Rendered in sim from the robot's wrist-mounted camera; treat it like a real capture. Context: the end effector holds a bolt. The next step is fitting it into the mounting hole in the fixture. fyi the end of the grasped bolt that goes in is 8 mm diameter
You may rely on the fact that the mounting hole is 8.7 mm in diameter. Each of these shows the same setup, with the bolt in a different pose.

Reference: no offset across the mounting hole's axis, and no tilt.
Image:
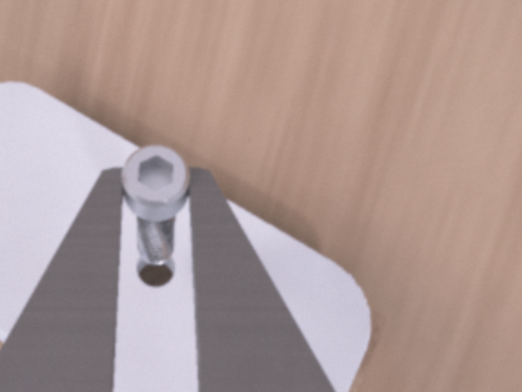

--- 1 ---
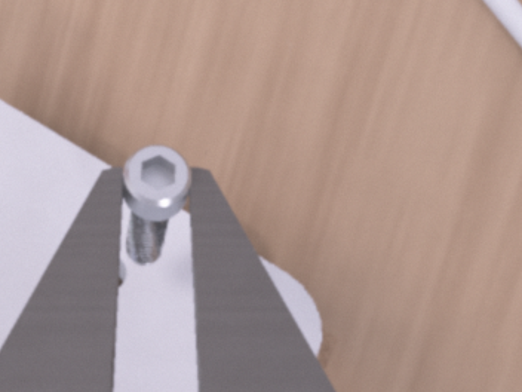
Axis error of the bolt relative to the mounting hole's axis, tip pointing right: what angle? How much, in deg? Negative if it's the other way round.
-1.8
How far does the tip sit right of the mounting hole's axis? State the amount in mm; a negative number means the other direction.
7
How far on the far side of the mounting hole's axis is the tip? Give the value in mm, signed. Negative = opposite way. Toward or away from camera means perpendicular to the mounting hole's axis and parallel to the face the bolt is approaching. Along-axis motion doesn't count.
1

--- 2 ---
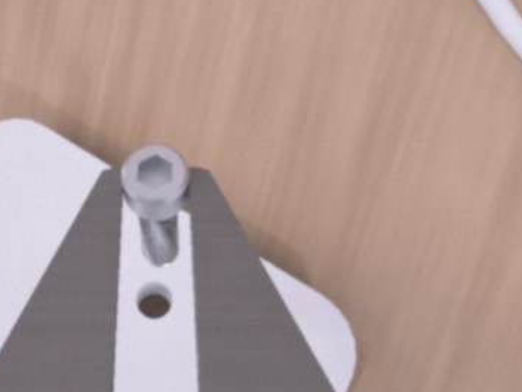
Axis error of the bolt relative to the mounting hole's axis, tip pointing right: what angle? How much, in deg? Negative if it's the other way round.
2.1
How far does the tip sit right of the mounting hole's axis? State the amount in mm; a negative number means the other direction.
1
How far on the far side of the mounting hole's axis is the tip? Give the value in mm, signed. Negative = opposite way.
1

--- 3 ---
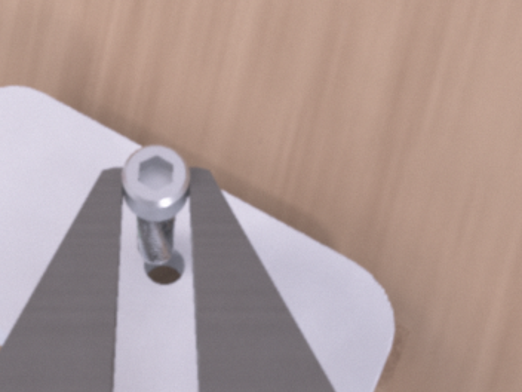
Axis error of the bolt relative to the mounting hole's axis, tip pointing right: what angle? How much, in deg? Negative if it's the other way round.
0.2
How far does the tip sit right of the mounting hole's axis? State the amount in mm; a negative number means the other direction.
-2
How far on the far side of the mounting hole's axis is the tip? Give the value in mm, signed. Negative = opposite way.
3
